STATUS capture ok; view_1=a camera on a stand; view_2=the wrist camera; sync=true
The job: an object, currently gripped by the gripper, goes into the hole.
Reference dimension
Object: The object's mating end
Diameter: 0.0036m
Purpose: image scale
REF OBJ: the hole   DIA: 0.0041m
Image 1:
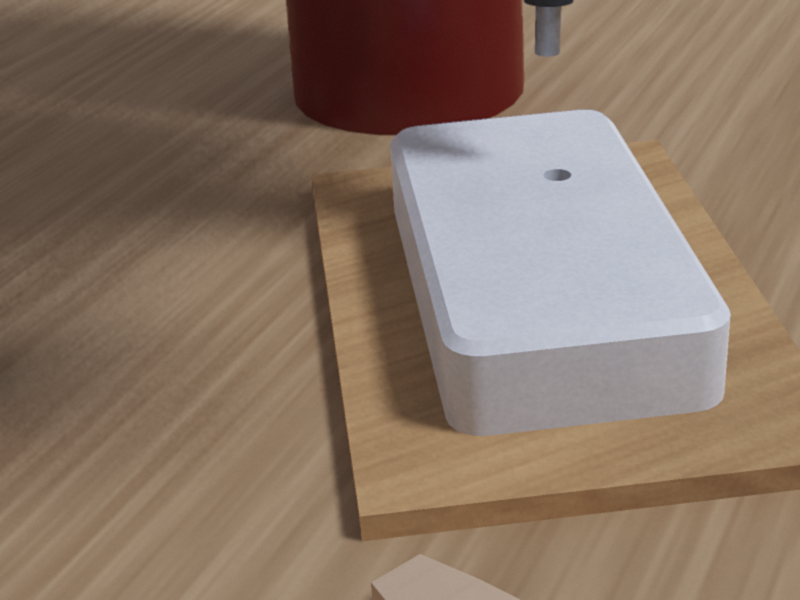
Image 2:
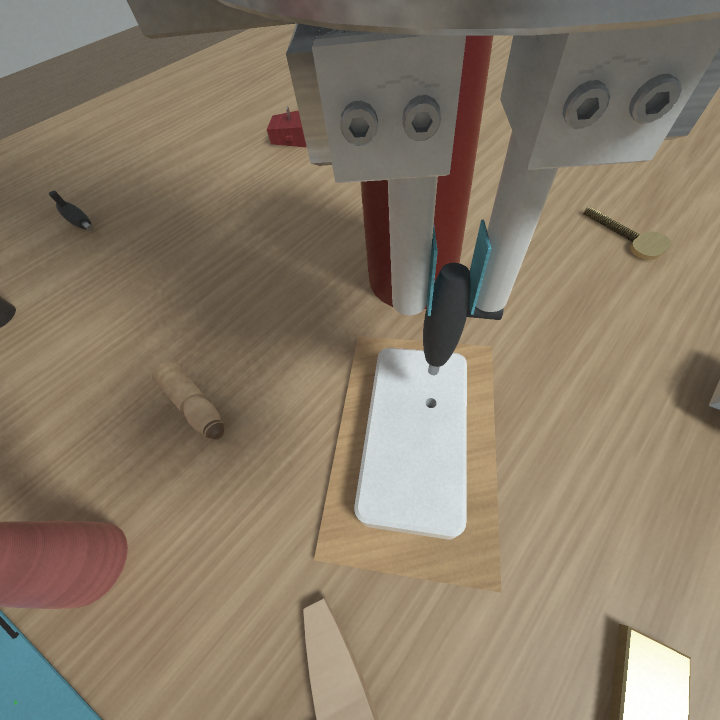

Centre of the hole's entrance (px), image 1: (557, 175)
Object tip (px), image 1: (547, 53)
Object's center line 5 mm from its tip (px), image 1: (548, 18)
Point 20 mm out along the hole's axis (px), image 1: (557, 44)
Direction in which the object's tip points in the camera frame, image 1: [0.02, 0.91, 0.42]
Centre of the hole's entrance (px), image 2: (431, 403)
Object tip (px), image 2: (433, 371)
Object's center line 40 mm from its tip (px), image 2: (454, 277)
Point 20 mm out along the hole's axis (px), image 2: (435, 377)
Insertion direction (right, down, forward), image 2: [0.08, 0.52, 0.85]
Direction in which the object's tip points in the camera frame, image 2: [0.02, 0.60, 0.80]
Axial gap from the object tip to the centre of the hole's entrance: 1.7 cm
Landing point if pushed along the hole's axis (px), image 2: (429, 393)
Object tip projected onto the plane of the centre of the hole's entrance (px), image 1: (547, 164)

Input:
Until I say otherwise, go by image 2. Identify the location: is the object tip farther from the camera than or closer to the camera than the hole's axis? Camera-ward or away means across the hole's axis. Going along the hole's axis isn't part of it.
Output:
Farther

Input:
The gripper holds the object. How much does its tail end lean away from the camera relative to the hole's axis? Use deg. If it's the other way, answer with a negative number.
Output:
6

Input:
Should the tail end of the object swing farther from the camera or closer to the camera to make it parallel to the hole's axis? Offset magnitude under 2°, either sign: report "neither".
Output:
Closer

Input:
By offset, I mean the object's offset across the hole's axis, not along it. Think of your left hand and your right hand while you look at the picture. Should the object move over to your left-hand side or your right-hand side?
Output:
It should move over to the right-hand side.

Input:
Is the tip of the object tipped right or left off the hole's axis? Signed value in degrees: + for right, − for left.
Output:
-2
